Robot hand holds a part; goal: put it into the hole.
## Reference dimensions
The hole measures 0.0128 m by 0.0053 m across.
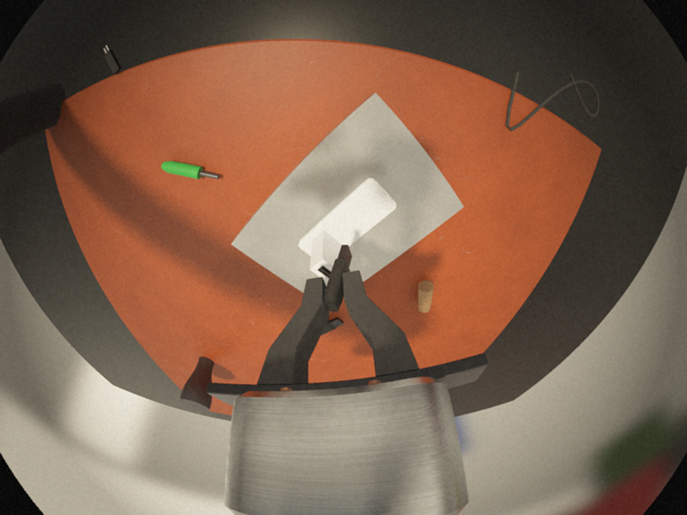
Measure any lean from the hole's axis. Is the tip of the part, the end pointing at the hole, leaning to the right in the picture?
Yes
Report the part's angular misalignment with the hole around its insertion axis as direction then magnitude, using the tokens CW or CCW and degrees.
CW 32.1
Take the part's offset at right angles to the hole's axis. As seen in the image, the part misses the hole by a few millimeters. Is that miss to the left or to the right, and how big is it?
To the right, 14.0 mm
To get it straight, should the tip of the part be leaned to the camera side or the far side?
Lean it 15.0° to the far side.
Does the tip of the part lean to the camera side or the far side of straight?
It leans to the camera side, by 15.0°.
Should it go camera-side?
No.
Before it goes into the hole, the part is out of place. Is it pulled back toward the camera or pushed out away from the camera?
Pulled back
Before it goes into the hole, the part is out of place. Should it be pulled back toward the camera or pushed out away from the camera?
Pushed out
